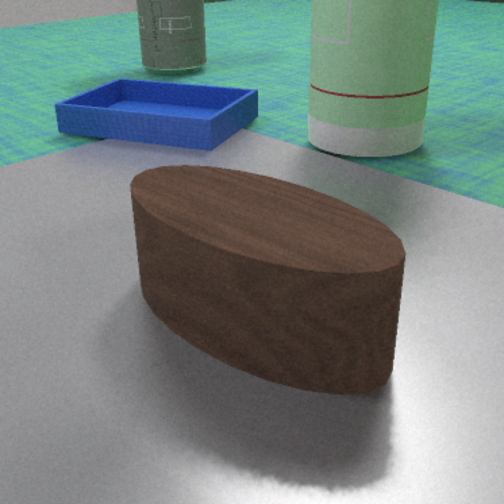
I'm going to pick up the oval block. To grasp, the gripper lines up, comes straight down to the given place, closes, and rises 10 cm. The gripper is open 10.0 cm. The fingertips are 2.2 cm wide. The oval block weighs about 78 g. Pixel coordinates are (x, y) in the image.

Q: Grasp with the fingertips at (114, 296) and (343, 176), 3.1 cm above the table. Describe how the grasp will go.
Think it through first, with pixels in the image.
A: Way in: clear.
The fingers overlap it by 0.5 cm from their tips.
Width at the pads: 4.6 cm
Once gripped, the pads press on it head-on.
Weight: about 78 g
Center of mass: (252, 264), 0.1 cm horizontally from the middle of where it's gripped
The pads can hold that.
Answer: It's held firmly, and lifts cleanly.
